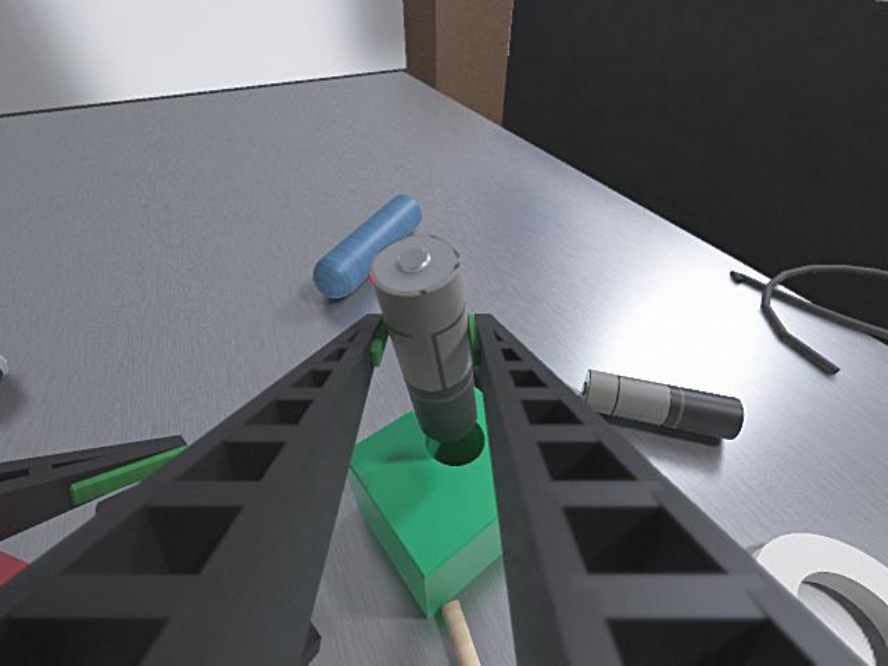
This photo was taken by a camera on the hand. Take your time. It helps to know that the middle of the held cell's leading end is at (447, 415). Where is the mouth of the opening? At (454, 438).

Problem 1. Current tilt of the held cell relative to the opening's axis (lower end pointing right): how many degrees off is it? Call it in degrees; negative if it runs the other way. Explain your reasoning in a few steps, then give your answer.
Lower end at (447, 415)
50 mm back along its center line: (427, 320)
If it were straight, that would be at (448, 306)
The difference has a component of 20.9 px left
At about 3.75 px/mm, that's 20.9 / 3.75 = 5.6 mm
Its top leans asin(5.6 / 50) = 6° that way, so its lower end points right
So: 6
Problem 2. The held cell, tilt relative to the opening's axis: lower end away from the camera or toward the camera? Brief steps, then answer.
If it were straight, the held cell would be seen about 35° from end-on
It's seen about 30° from end-on
Its top leans 35 - 30 = 5° toward the camera, so its lower end points away from the camera
So: Away
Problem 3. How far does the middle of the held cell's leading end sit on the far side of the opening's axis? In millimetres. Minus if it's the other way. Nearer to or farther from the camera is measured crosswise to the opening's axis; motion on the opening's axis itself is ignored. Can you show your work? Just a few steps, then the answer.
Lower end at (447, 415), opening at (454, 438)
Gap along the axis ≈ 13.4 mm
Pushed straight in, it lands at (447, 436)
Its miss has a component of 2.0 px away from the camera
Scale that way ≈ 2.33 px/mm
Offset = 2.0 / 2.33 = 0.9 mm
So: 0.9
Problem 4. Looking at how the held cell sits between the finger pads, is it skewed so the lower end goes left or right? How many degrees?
7° right
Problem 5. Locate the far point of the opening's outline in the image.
(455, 413)
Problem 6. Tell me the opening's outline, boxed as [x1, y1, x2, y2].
[424, 413, 484, 466]
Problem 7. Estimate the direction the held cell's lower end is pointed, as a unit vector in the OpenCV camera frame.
[0.11, 0.64, 0.76]
